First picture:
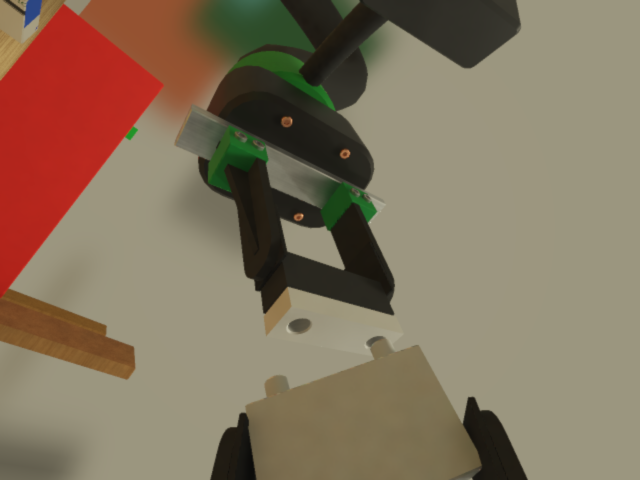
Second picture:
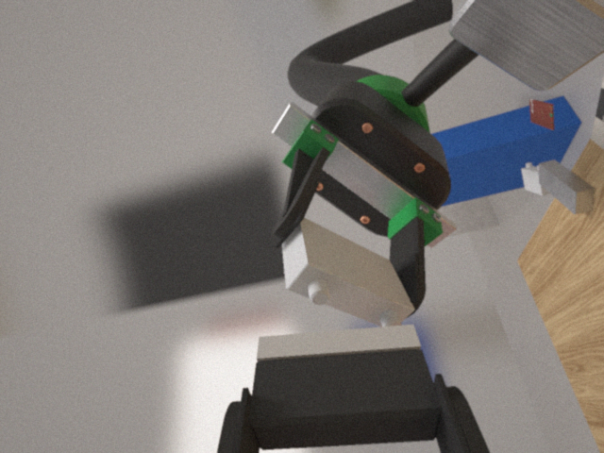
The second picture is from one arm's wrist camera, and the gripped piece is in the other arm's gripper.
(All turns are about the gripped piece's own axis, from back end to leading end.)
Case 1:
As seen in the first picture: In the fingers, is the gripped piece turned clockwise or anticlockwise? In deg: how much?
2° clockwise
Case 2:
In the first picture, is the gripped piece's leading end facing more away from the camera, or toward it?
Away
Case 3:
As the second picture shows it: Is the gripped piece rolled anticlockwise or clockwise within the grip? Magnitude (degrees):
2° anticlockwise
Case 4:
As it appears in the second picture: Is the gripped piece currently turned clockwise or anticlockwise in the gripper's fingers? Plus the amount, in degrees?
2° anticlockwise
